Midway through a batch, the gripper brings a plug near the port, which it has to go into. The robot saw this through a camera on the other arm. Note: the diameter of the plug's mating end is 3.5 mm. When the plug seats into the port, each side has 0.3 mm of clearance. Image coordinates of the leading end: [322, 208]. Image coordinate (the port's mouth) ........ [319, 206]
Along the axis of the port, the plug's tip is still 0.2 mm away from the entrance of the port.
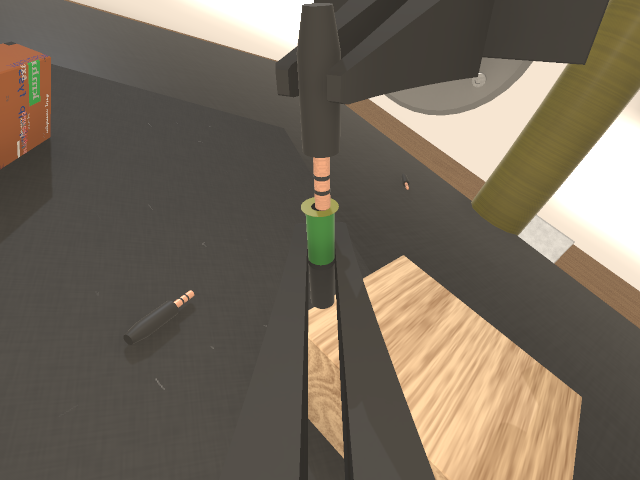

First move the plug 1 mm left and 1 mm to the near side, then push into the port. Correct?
Not yet. That move goes the wrong way. Shift the plug 1 mm left and 1 mm to the far side. Then push it straight in.
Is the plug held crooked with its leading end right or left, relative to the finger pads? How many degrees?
0.0°
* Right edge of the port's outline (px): [328, 206]
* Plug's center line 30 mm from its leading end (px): [319, 65]
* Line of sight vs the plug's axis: 57.9°
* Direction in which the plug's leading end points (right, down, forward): [0.03, 0.78, 0.62]
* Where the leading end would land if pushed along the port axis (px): [322, 208]
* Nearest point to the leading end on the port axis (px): [319, 205]
